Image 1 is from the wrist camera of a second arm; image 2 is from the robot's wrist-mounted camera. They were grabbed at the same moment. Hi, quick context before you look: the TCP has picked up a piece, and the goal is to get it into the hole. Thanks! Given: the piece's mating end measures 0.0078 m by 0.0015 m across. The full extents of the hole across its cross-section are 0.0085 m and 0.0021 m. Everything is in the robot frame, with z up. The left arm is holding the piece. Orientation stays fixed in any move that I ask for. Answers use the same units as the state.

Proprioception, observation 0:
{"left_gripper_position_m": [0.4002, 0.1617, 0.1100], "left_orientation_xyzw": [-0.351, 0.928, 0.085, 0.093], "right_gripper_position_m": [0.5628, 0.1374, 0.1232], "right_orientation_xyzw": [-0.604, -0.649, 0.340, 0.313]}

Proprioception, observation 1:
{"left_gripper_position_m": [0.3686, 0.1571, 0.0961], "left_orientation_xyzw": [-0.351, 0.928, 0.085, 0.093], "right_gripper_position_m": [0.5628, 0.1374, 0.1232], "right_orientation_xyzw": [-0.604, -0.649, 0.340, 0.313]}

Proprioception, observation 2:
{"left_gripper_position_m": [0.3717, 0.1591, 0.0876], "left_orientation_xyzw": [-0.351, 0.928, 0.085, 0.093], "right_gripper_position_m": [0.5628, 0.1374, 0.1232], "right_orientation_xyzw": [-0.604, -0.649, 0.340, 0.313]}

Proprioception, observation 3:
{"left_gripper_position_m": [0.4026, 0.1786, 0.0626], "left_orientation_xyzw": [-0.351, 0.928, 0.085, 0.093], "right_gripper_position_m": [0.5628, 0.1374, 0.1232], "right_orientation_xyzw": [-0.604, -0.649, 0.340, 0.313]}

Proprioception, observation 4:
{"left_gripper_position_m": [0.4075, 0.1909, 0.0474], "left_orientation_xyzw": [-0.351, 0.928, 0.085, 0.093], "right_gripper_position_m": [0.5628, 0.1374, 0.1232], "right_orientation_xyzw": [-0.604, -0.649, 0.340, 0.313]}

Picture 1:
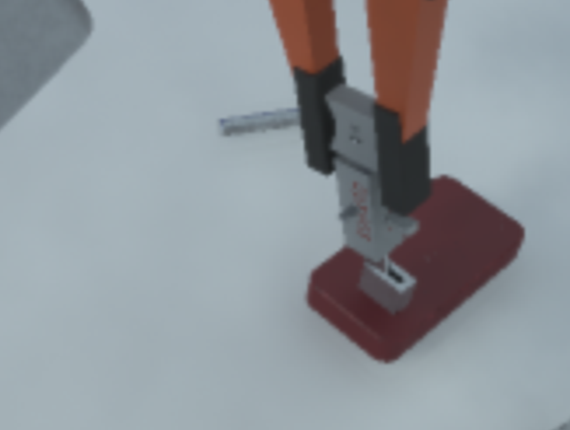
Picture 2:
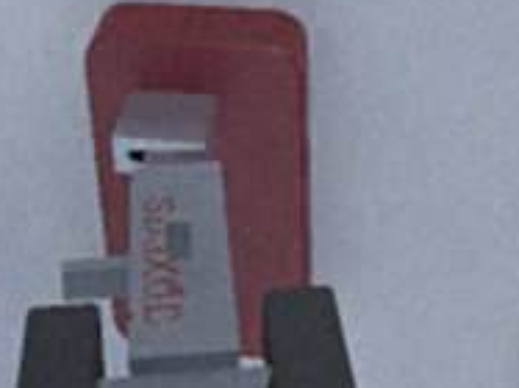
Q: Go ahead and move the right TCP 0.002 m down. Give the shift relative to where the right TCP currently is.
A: [0.0000, 0.0000, -0.0020]
